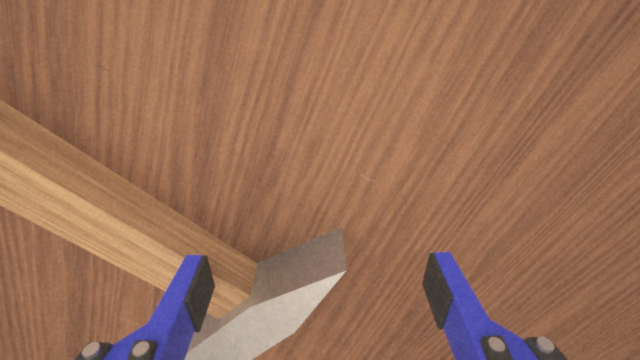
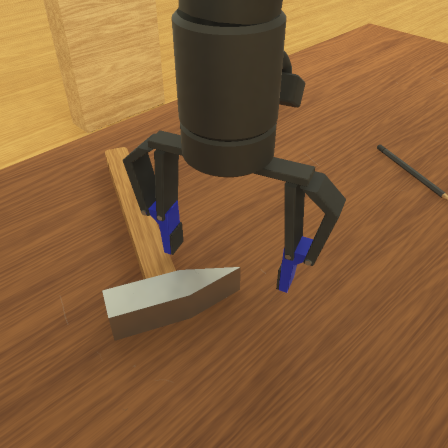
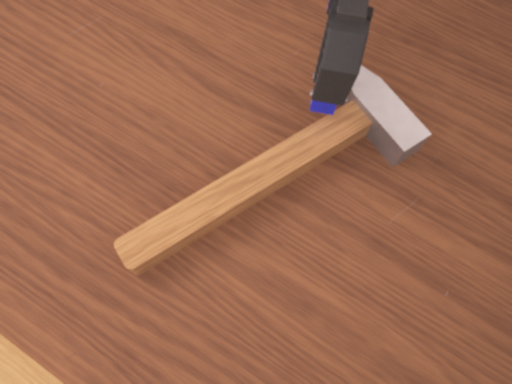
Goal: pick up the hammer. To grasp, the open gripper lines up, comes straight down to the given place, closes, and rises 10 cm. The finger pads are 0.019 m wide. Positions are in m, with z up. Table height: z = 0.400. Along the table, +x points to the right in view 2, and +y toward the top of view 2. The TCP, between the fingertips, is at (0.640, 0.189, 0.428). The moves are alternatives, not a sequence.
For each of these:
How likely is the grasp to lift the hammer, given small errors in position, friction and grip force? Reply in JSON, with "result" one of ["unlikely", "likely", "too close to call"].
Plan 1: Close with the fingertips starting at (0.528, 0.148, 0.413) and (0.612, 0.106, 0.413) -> {"result": "unlikely"}
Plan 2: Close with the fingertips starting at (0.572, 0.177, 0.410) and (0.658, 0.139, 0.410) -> {"result": "unlikely"}
